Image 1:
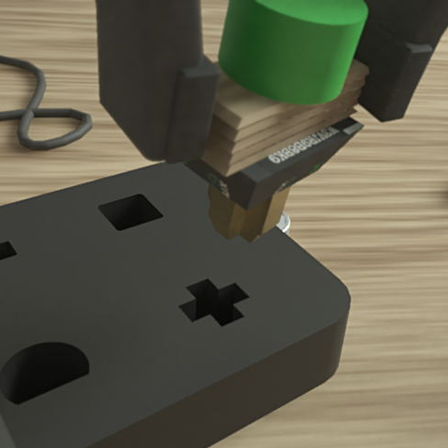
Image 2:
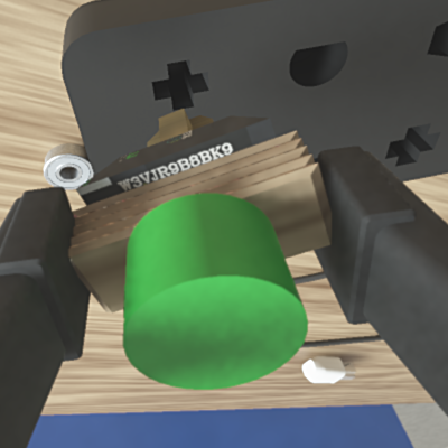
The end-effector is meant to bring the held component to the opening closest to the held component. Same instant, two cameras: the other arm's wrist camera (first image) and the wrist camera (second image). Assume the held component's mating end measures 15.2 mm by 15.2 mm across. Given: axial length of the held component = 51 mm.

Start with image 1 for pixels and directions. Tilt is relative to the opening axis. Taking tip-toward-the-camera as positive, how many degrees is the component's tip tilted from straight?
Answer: -4.7 degrees
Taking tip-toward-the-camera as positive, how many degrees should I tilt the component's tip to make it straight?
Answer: 4.7 degrees
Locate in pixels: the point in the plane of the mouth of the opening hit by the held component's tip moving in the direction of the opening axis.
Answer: (233, 303)
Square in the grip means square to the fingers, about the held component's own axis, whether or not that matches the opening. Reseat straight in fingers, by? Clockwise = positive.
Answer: +14.7°
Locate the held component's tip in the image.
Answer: (238, 226)
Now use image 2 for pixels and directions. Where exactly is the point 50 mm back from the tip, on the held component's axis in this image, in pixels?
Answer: (214, 333)
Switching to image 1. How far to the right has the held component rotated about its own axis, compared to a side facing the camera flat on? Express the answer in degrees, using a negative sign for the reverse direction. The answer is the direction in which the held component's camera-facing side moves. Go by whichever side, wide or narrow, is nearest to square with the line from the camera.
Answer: -32.0
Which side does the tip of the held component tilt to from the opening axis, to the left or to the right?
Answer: Left
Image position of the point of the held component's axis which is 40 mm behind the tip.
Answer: (285, 52)
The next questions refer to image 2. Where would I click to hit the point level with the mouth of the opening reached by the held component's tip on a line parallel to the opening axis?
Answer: (167, 80)
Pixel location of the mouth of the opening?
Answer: (181, 86)
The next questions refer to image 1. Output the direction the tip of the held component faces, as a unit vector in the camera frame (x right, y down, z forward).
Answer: [-0.25, 0.74, 0.63]
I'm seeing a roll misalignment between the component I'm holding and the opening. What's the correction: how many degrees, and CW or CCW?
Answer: 14.7° CW
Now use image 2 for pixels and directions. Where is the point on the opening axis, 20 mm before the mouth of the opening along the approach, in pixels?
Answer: (196, 131)
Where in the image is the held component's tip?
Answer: (182, 129)
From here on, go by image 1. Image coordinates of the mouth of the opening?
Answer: (214, 301)
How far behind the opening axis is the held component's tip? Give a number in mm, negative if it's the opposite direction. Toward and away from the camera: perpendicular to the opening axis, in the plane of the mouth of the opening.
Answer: -0.3
